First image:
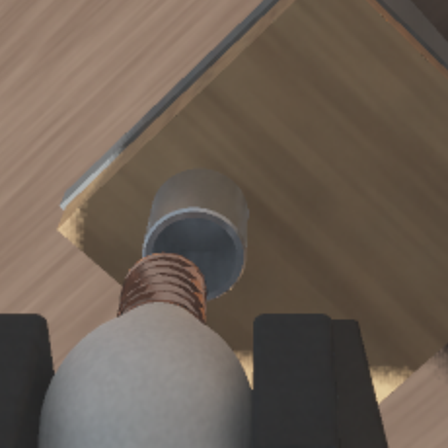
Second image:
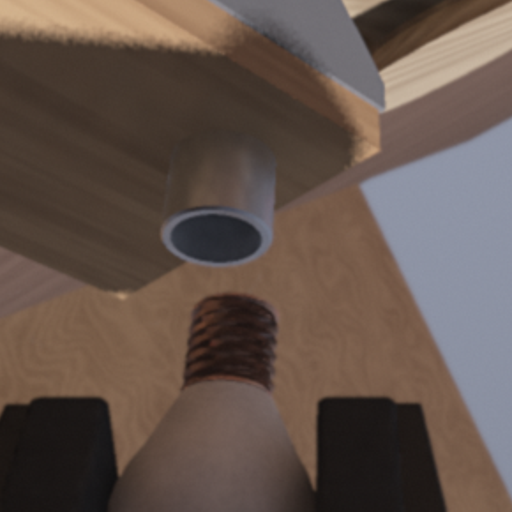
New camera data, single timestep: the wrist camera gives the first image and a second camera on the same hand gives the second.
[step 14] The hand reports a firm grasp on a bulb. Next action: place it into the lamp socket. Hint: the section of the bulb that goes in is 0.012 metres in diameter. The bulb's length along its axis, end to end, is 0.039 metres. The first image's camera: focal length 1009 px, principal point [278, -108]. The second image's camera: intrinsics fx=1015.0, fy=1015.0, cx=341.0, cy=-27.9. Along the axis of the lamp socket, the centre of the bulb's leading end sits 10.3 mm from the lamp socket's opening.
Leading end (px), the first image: [164, 288]
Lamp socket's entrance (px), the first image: [194, 257]
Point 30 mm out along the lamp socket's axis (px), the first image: [176, 393]
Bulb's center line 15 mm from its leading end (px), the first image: [156, 359]
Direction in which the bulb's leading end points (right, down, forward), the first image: [-0.04, -0.21, 0.98]
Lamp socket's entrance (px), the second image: [216, 239]
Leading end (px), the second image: [235, 312]
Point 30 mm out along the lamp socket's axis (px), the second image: [195, 463]
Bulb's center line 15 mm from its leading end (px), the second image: [223, 426]
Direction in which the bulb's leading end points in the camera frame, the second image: [0.02, -0.69, 0.73]
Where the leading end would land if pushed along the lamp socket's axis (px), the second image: [240, 244]
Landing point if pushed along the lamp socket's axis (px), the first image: [171, 248]

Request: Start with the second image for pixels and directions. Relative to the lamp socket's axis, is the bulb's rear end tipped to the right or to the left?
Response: Left

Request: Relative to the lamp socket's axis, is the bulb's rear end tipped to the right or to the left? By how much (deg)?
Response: 2 degrees left

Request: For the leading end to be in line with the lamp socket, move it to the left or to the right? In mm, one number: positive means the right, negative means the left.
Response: -3.5

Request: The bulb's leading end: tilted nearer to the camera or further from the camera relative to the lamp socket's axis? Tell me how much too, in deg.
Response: 1 degree further

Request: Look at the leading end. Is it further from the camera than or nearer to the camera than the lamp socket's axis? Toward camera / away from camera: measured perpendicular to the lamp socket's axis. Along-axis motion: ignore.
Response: Further

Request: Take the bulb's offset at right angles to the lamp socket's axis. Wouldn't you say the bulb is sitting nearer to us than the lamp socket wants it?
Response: No

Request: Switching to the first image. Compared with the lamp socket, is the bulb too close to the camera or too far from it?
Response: Too close

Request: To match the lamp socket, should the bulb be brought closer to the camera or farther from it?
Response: Farther
